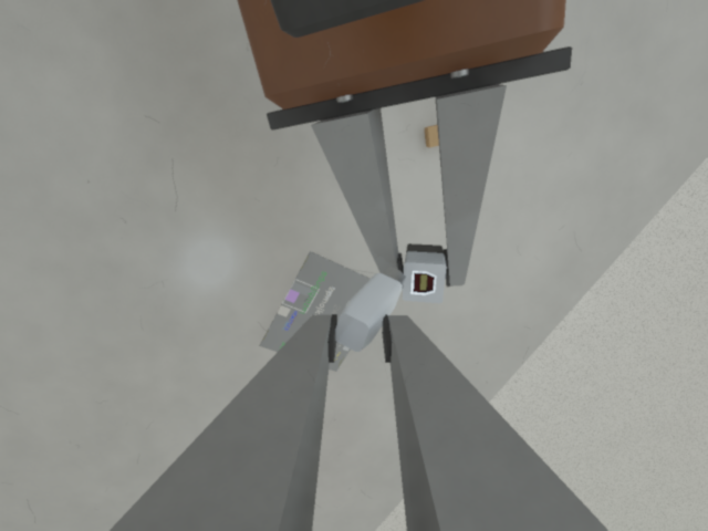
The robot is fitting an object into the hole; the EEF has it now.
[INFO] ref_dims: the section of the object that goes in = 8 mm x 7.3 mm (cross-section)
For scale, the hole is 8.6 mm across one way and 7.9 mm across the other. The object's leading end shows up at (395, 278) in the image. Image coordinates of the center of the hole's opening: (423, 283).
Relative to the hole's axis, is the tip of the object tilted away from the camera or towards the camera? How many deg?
Towards, 1°
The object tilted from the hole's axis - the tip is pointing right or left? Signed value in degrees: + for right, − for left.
13
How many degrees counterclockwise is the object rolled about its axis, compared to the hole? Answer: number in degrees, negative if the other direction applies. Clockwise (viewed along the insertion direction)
-17
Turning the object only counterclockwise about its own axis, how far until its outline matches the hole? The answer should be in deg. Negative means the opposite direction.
17
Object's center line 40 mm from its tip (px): (351, 332)
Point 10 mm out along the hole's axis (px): (423, 294)
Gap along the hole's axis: 2 mm
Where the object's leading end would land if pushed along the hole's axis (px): (395, 276)
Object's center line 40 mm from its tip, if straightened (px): (383, 336)
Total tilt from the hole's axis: 13°
